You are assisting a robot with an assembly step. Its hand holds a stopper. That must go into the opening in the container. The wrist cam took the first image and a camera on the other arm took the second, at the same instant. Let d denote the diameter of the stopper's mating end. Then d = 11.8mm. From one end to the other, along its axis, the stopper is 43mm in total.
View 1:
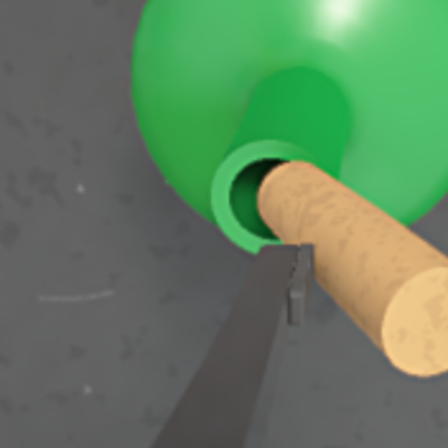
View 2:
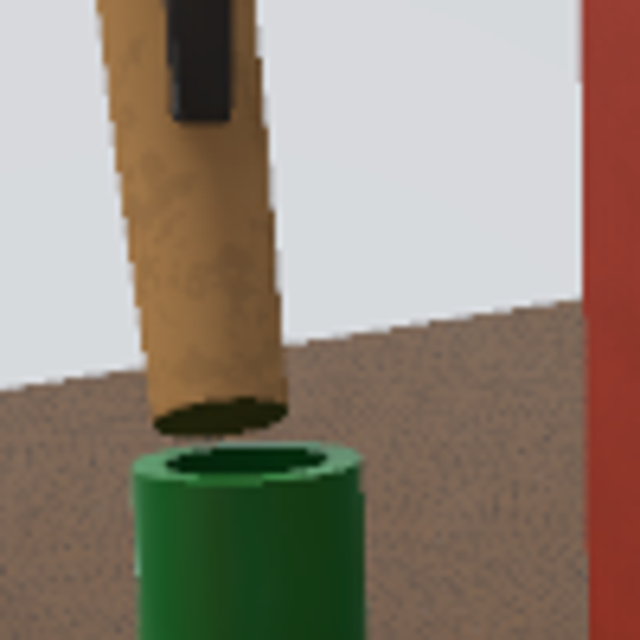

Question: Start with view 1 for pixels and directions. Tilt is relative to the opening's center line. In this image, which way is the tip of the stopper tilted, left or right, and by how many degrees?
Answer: Left, 24 degrees

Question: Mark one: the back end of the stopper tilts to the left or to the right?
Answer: right

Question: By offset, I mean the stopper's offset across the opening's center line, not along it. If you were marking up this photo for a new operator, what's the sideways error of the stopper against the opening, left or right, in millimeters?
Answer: Right, 3 mm

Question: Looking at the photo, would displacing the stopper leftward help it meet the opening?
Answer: Yes

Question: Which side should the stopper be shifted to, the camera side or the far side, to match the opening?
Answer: The far side, 2 mm.
